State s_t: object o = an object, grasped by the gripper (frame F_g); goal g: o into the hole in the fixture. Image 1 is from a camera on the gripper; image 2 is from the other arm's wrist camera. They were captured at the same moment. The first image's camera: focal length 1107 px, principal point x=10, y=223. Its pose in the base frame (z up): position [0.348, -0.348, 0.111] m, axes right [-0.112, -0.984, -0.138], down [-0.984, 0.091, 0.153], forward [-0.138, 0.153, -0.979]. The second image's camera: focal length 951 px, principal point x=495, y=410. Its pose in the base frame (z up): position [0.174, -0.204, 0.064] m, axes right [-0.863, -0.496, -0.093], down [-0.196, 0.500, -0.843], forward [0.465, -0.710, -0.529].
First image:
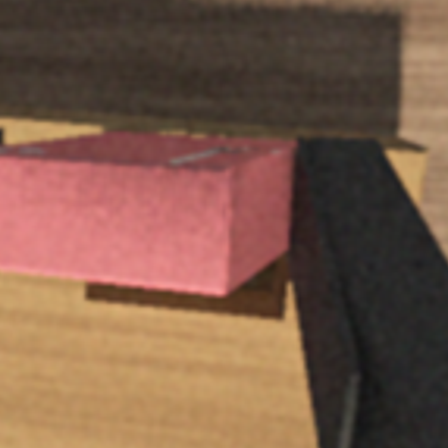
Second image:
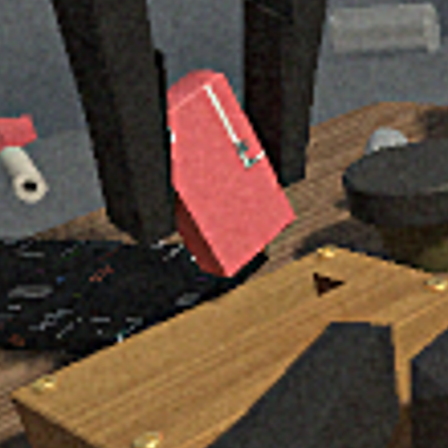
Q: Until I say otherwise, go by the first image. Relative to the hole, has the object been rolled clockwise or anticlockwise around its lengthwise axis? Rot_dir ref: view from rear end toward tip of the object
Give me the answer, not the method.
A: anticlockwise
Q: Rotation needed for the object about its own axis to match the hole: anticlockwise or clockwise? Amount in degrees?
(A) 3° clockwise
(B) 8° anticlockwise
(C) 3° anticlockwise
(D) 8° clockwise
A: A
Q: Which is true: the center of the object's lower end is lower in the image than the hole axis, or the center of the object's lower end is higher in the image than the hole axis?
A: higher
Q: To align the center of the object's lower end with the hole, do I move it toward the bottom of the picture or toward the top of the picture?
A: down
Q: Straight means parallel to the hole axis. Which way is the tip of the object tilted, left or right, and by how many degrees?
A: Right, 16 degrees
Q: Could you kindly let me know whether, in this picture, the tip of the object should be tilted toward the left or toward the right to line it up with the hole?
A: The tip should be tilted toward the left.
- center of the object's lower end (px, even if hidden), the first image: x=205, y=181
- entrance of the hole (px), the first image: x=187, y=263
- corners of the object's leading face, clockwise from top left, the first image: x=114, y=135, x=307, y=145, x=301, y=230, x=111, y=214
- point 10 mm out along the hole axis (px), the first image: x=189, y=279
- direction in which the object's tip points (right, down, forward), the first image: [0.41, -0.12, 0.90]
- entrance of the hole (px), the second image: x=288, y=297
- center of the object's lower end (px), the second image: x=250, y=245
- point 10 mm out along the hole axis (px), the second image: x=279, y=257
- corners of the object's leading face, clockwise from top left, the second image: x=205, y=271, x=269, y=214, x=294, y=219, x=230, y=277
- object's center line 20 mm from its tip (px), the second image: x=209, y=171
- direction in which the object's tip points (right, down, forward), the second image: [0.27, 0.68, 0.68]
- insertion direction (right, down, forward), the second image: [0.09, 0.84, 0.53]
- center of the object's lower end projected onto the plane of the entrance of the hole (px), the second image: x=260, y=286
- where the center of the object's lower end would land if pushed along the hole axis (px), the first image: x=202, y=171
